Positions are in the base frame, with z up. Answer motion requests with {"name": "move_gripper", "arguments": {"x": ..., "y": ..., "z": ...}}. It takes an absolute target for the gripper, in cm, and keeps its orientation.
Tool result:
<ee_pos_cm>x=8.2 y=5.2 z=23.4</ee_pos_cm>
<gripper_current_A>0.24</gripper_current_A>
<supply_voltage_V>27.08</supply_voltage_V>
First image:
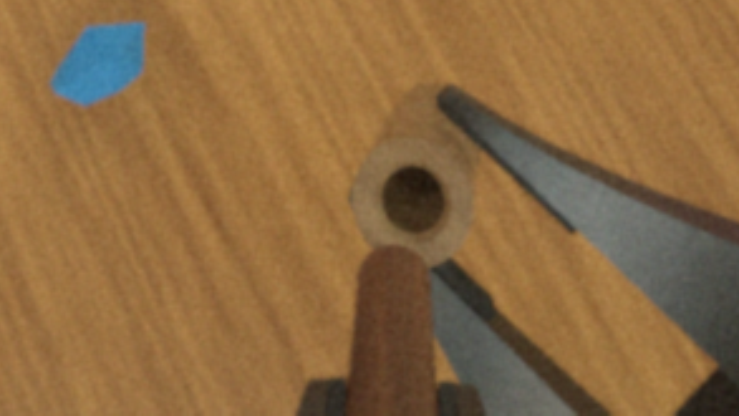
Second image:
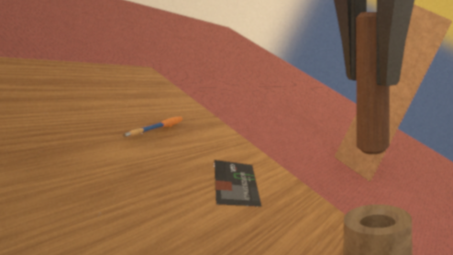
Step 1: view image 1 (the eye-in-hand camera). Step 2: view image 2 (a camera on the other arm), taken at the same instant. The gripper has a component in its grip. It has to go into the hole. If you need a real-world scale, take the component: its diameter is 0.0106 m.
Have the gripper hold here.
{"name": "move_gripper", "arguments": {"x": 8.2, "y": 5.2, "z": 23.4}}
